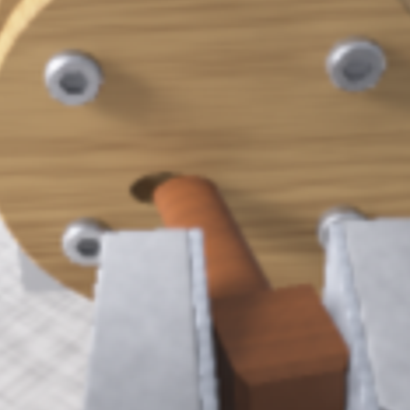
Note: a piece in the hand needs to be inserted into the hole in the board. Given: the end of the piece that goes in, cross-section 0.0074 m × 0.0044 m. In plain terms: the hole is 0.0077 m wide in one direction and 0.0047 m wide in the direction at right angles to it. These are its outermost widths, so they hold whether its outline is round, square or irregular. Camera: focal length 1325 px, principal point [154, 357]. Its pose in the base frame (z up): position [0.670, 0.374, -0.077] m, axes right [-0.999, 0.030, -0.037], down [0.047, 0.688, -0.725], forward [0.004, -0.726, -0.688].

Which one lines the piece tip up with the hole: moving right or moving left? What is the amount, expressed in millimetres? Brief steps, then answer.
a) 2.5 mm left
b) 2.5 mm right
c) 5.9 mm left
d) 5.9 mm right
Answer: Tip at [185, 193], hole at [163, 189]
Gap along the axis ≈ 0.9 mm
Pushed straight in, it lands at [185, 188]
Its miss has a component of 22.1 px right
Scale that way ≈ 8.8 px/mm
Offset = 22.1 / 8.8 = 2.5 mm
Answer: a
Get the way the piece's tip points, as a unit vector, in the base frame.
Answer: [0.18, -0.97, -0.15]
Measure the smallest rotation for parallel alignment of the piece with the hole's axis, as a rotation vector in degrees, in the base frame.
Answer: [-9, 0, -11]
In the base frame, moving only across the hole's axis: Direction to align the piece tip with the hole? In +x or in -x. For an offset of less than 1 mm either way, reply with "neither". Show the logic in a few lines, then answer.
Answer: Move right ≈ -2.5 mm, along [-1.00, 0.00, 0.03]
Move away from the camera ≈ -0.2 mm, along [-0.03, 0.00, -1.00]
x: -2.5 × -1.0 + -0.2 × -0.03 = 2.5 mm
Answer: +x
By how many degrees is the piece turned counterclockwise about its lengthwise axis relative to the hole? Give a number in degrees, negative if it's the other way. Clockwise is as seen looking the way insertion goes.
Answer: 0
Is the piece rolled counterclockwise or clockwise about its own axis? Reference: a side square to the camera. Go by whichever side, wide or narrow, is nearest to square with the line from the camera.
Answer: Clockwise
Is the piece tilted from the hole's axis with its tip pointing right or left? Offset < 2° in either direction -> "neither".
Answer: Left
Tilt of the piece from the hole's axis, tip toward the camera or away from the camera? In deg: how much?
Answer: Away, 8°
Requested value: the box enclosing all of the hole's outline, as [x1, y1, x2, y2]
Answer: [129, 172, 196, 205]
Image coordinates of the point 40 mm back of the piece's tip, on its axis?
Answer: [287, 396]
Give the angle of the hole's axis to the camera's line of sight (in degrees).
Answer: 36°
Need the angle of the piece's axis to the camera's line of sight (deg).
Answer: 30°
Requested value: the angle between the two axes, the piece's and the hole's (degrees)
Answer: 14°
